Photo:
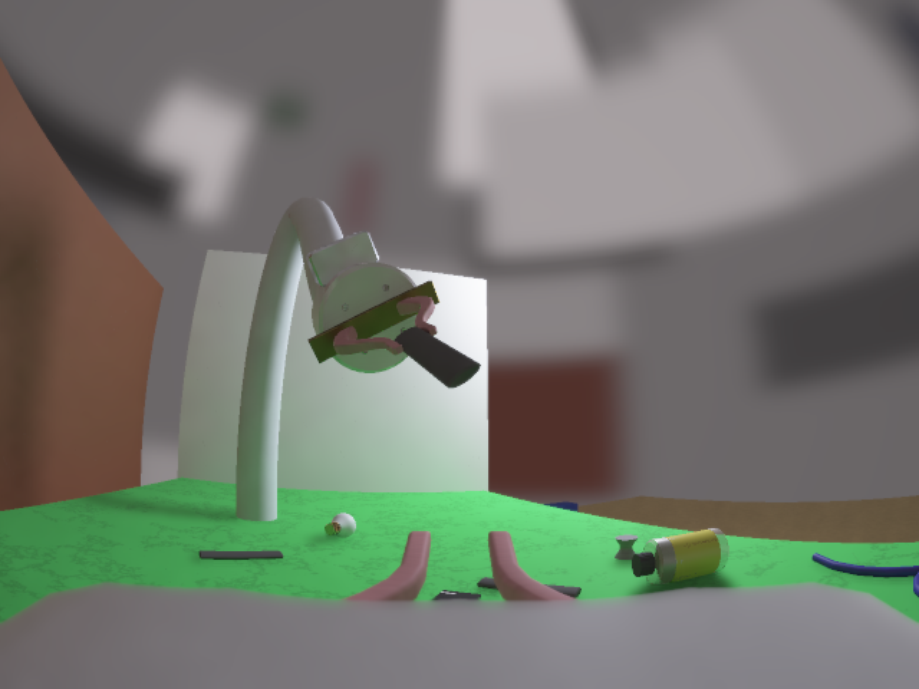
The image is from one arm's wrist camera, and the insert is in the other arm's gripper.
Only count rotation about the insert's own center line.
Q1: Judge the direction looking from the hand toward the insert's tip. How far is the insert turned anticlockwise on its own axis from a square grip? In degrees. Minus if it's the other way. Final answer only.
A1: -7
